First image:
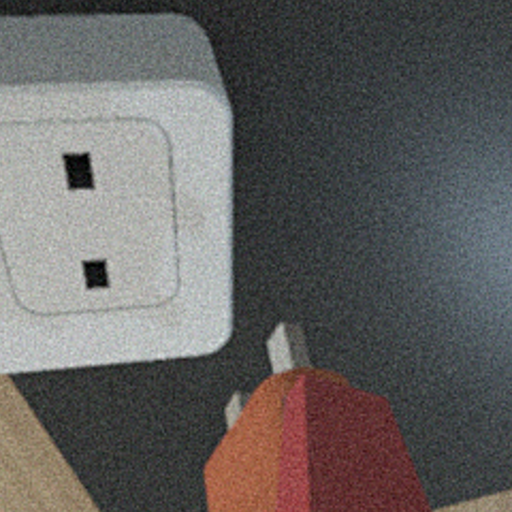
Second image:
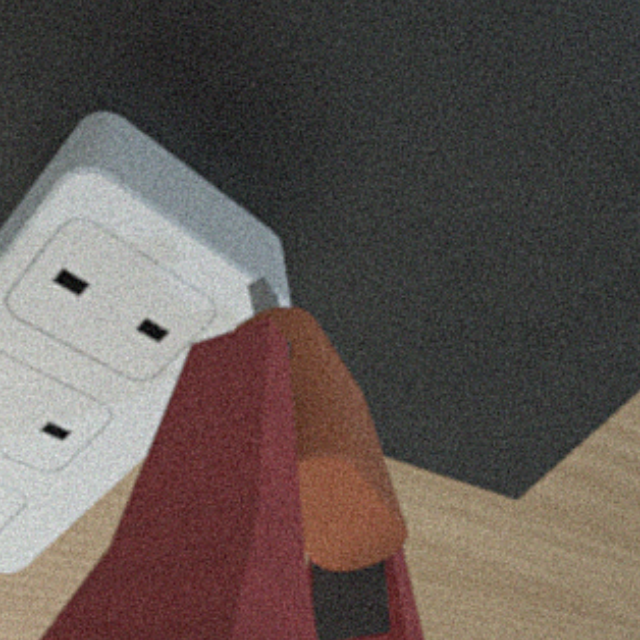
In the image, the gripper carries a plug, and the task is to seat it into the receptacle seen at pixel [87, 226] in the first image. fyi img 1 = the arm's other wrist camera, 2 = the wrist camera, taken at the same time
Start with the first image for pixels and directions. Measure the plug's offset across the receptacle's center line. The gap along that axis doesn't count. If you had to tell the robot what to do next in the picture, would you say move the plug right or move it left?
I'd say move it left.
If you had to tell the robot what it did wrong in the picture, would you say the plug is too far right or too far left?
I'd say it's too far right.
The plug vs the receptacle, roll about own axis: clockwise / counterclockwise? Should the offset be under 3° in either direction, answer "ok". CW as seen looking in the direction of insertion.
clockwise
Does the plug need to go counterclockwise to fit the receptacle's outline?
Yes
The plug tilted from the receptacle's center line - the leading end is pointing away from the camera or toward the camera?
toward
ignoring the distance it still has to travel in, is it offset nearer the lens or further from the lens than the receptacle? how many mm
further from the lens, 27 mm
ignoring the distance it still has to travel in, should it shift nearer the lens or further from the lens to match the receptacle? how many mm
nearer the lens, 27 mm
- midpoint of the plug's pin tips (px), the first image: (260, 367)
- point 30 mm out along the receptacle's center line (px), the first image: (90, 332)
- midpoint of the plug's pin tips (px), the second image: (285, 322)
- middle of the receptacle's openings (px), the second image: (113, 307)
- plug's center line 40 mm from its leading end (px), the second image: (325, 475)
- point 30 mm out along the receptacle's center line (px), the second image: (98, 395)
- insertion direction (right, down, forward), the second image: [-0.11, -0.63, 0.77]
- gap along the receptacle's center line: 17 mm
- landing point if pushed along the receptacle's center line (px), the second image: (278, 278)
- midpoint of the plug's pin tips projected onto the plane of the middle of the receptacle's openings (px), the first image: (247, 315)
